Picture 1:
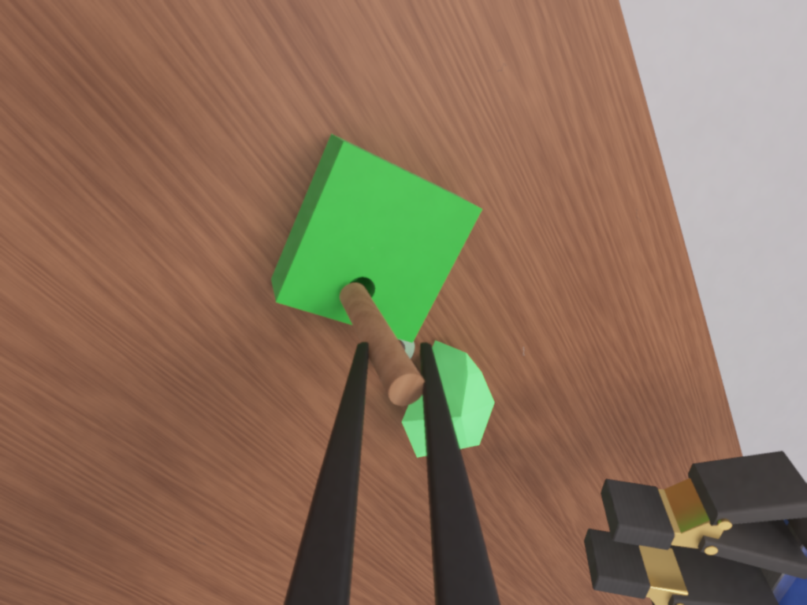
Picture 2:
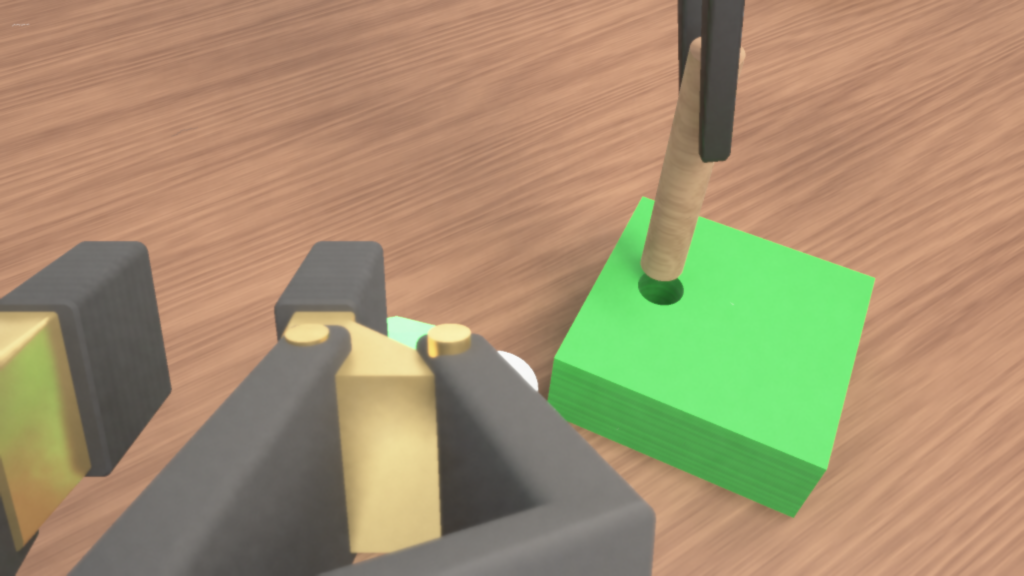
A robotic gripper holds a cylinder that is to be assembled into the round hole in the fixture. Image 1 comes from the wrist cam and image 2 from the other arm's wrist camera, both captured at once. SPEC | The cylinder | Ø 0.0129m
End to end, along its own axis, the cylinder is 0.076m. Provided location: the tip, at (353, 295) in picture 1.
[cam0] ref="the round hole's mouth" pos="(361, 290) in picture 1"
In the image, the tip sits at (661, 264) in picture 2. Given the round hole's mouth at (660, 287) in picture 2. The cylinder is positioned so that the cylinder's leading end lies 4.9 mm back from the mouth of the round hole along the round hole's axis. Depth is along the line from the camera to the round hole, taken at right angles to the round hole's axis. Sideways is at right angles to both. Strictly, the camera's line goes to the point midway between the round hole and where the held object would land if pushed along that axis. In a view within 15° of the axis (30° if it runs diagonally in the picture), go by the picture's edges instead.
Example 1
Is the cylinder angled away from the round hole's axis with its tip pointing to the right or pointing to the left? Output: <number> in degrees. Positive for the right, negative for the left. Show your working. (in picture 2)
Tip at (661, 264)
50 mm back along its center line: (695, 136)
If it were straight, that would be at (698, 134)
The difference has a component of 2.1 px to the left
At about 3.95 px/mm, that's 2.1 / 3.95 = 0.5 mm
Its rear end leans asin(0.5 / 50) = 1° that way, so its tip points to the right
Answer: 1
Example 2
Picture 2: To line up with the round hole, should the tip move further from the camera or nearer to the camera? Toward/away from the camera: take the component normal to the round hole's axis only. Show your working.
Picture 2: tip at (661, 264), round hole at (660, 287)
Picture 1: tip at (353, 295), round hole at (361, 290)
Let g be the gap along the axis, d the offset away from picture 2's camera, and s the offset to the right in picture 2
s ≈ -1.6 mm
In picture 2 it looks 6.7 mm out along the axis: 0.67 g + 0.74 d = 6.7
In picture 1 it looks 0.2 mm out along the axis: 0.46 g - 0.64 d - 0.62 s = 0.2
Solving: g = 4.8 mm, d = 4.7 mm
Answer: nearer
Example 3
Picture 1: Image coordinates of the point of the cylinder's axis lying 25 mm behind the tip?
(367, 320)
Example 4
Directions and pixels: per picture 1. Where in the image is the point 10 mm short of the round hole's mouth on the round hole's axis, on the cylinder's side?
(366, 298)
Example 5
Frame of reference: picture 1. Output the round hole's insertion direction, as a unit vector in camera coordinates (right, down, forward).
[-0.31, -0.42, 0.85]
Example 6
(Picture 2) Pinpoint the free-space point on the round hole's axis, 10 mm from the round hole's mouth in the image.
(667, 265)
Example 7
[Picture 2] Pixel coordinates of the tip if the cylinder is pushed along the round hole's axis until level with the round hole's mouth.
(658, 275)
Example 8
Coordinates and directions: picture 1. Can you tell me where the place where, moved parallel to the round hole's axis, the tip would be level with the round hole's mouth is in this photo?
(351, 291)
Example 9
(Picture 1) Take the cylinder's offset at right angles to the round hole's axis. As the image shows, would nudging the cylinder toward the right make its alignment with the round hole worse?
No
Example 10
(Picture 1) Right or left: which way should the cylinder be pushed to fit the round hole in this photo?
It should be pushed to the right.
